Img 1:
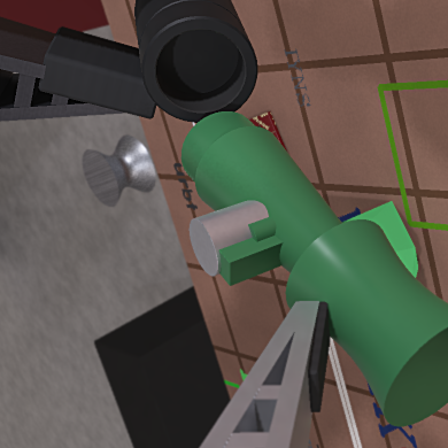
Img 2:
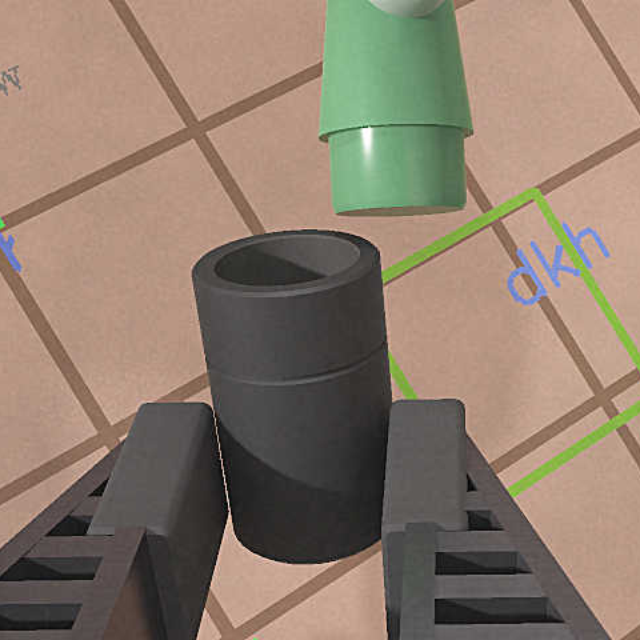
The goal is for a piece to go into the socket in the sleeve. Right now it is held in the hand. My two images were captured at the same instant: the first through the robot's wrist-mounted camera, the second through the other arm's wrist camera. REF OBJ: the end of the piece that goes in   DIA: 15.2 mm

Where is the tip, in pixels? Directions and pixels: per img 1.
(217, 145)
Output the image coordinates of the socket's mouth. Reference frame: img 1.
(201, 72)
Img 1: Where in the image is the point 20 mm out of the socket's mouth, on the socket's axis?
(214, 119)
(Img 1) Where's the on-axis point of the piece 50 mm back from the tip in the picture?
(377, 310)
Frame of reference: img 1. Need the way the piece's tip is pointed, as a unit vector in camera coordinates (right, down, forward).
[-0.61, -0.53, 0.58]
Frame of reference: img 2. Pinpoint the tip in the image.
(400, 211)
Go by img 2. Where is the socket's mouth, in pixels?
(286, 258)
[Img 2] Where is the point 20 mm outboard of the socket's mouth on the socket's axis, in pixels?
(263, 72)
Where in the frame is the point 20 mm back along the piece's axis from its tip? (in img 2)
(391, 31)
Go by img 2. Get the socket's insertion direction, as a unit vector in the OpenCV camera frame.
[0.05, 0.90, 0.43]
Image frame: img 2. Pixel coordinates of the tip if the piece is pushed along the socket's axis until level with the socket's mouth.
(401, 235)
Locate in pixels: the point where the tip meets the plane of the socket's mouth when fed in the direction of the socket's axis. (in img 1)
(215, 138)
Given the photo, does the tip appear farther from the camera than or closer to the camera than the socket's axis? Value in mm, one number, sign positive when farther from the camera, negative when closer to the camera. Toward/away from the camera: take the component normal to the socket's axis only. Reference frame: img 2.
4.4
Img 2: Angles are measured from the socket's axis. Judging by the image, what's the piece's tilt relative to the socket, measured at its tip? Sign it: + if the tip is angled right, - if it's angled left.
-3°
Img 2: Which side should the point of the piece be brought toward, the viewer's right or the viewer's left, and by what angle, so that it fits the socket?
The viewer's right, 3°
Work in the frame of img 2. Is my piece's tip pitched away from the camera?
No.
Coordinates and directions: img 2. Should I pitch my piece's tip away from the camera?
Yes.
